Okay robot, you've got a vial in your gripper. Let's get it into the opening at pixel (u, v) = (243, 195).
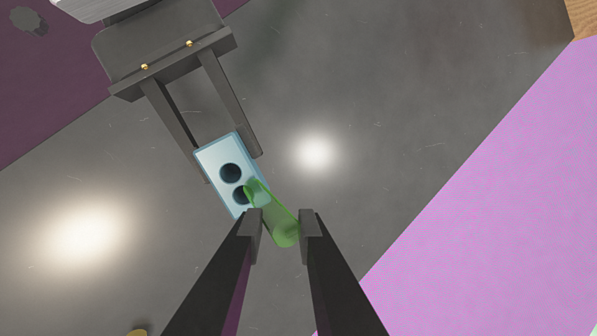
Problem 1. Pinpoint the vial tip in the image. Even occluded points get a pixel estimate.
(252, 187)

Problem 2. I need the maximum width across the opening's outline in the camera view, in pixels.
21 px

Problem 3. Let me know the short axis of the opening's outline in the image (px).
19 px

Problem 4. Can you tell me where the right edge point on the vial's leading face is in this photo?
(260, 188)

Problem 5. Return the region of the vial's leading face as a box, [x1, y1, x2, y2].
[243, 178, 261, 195]

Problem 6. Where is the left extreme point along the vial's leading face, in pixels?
(244, 186)

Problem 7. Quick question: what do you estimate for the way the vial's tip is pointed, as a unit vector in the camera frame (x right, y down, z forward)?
[-0.38, -0.21, 0.90]

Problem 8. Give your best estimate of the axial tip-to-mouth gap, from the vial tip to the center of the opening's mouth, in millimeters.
3.3 mm

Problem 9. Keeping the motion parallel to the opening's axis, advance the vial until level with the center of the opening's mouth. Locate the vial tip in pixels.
(252, 185)

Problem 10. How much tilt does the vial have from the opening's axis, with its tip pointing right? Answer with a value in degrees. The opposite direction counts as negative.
-13.8

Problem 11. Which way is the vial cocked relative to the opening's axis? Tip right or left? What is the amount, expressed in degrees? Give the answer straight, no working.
left, 13.8 degrees

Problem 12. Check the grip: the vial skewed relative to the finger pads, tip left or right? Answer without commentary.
left

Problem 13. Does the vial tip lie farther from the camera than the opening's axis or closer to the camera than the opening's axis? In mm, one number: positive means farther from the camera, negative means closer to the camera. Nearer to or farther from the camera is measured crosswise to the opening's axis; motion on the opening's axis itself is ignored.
-7.8

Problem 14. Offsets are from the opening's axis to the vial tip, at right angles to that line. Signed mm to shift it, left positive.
4.9 mm

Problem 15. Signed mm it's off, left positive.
-4.9 mm

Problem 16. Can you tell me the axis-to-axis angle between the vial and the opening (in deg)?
14.0 degrees
